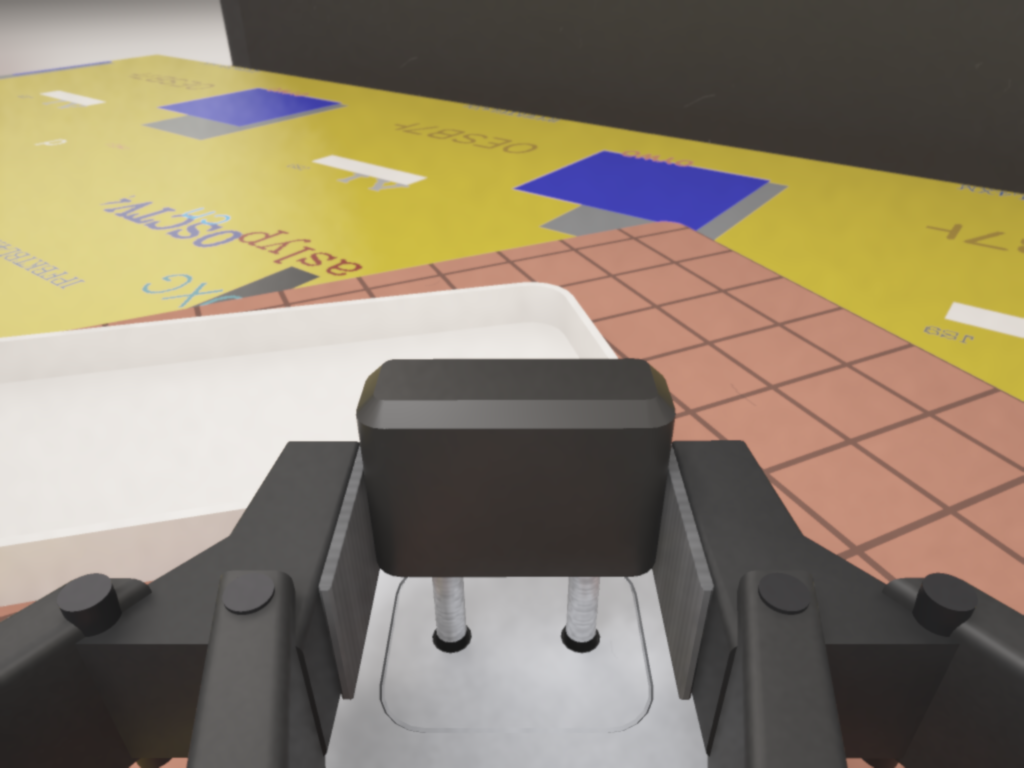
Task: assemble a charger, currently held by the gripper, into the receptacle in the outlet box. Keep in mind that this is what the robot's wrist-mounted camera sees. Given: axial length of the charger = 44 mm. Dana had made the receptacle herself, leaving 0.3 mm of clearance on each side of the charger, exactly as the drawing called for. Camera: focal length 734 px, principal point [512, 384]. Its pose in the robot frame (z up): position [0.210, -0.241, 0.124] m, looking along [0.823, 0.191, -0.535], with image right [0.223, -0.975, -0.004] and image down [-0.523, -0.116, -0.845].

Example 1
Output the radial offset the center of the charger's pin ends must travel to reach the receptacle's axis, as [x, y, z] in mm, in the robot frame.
[0.0, 0.0, 0.0]
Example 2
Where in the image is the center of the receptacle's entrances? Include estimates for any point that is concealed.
[516, 636]
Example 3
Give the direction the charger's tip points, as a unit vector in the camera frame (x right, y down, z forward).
[0.00, 0.84, 0.53]
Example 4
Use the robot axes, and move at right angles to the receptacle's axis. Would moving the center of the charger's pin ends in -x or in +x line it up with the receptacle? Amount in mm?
0 mm
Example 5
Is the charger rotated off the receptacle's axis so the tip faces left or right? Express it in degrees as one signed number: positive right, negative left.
0
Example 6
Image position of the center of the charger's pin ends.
[516, 631]
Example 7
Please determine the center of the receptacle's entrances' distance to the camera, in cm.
11.5 cm
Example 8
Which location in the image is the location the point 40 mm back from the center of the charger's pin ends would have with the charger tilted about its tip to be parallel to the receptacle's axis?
[515, 406]
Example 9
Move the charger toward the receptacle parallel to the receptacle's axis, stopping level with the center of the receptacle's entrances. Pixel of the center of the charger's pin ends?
[516, 636]
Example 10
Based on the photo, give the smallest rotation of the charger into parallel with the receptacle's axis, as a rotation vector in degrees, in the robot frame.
[0, 0, 0]
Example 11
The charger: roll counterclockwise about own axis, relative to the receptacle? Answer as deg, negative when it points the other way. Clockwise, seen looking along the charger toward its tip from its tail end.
0
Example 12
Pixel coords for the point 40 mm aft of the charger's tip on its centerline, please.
[515, 406]
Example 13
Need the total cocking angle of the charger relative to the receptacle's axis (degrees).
0 degrees
